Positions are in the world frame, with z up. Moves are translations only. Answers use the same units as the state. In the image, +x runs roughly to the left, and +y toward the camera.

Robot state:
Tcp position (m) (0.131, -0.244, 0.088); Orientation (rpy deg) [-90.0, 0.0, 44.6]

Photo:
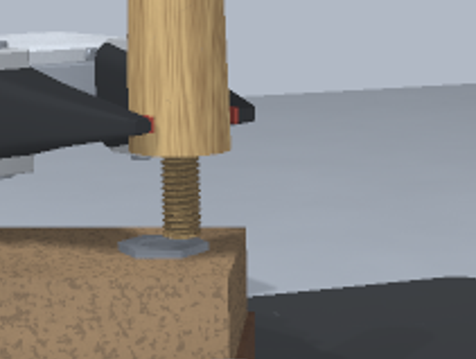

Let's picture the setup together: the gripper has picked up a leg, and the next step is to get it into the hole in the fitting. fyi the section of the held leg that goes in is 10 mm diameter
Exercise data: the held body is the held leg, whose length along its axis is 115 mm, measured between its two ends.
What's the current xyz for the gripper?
(0.131, -0.244, 0.088)
